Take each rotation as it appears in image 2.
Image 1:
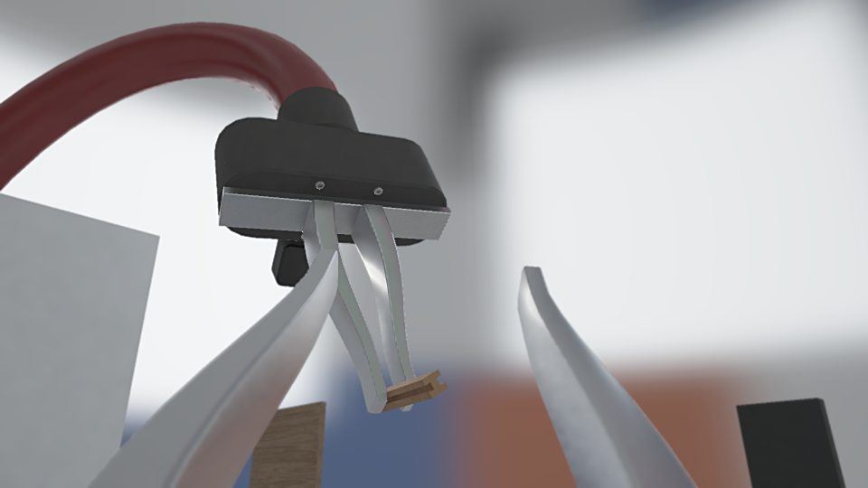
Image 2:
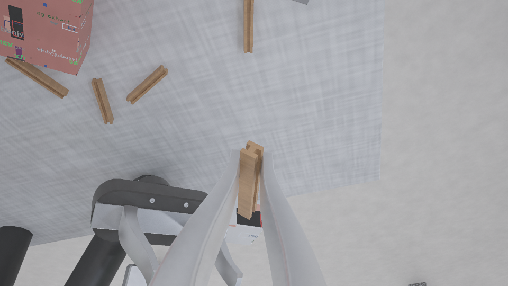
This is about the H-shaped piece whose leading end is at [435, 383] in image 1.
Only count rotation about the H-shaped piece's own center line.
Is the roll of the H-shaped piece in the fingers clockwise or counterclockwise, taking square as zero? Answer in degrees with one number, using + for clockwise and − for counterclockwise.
27
